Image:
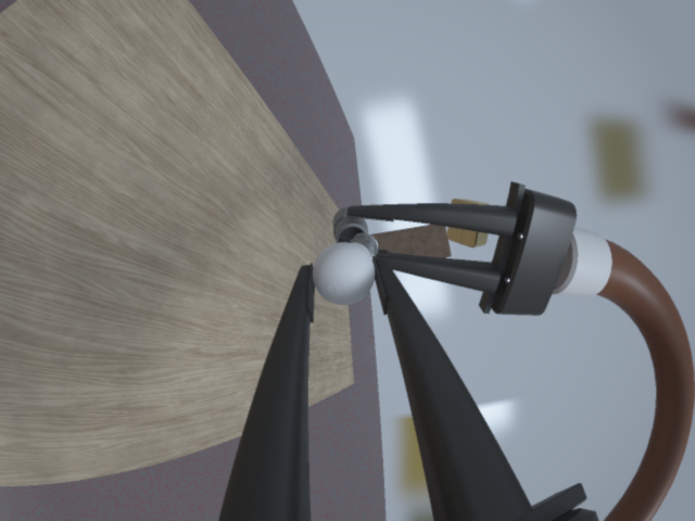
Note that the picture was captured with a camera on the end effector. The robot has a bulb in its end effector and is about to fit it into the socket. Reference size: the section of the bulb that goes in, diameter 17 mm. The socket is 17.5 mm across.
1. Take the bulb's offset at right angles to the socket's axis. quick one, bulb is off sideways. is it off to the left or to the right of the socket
to the right
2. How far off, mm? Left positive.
-6 mm
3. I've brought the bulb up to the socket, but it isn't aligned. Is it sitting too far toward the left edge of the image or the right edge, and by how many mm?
The right edge, 6 mm
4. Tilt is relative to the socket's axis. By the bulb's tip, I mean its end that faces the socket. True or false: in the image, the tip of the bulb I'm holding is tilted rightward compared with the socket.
True
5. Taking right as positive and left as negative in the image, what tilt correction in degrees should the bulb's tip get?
-23°
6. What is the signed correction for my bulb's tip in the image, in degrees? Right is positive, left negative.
-23°
